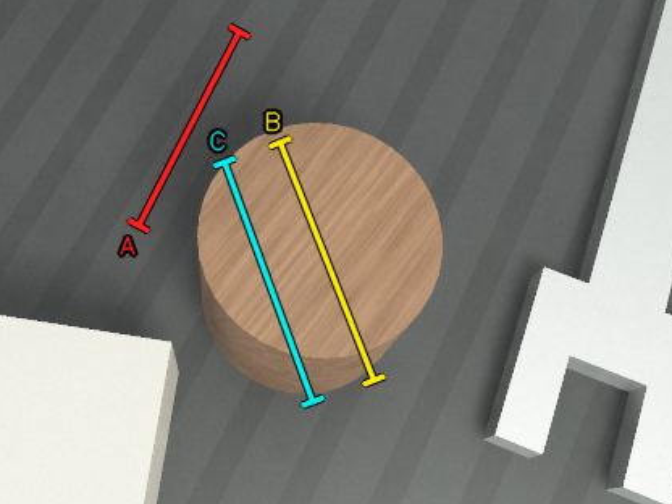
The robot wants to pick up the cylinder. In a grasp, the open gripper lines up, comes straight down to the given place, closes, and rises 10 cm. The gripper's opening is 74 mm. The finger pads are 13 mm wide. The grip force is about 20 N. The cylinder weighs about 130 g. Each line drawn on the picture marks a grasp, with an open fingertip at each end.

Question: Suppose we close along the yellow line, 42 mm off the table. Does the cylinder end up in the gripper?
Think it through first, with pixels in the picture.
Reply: Open fingertips: [280, 142] and [373, 380]
Way in: clear.
The fingers overlap it by 22 mm from their tips.
Width at the pads: 64 mm
Once gripped, the pads press on it head-on.
Weight: about 130 g
Center of mass: [309, 266], 4 mm horizontally from the middle of where it's gripped
The pads can hold that.
Answer: Yes
